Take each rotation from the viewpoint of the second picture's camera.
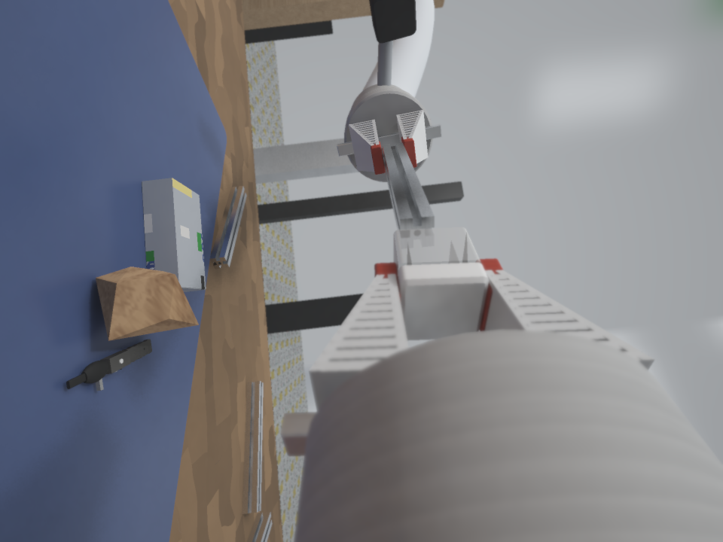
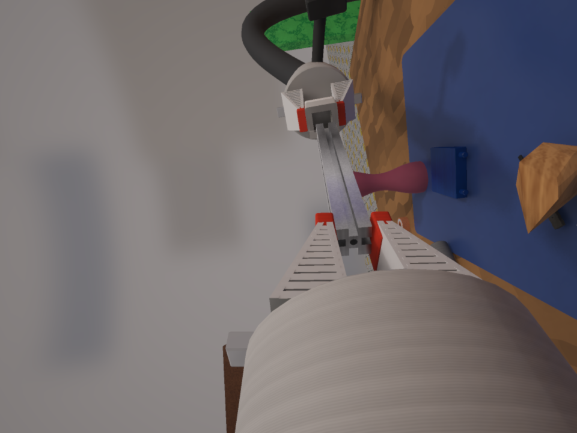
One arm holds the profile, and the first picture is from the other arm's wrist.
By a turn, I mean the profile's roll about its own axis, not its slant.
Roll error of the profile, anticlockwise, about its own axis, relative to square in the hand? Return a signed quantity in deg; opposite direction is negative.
5

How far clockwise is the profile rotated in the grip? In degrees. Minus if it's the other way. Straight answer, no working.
-5
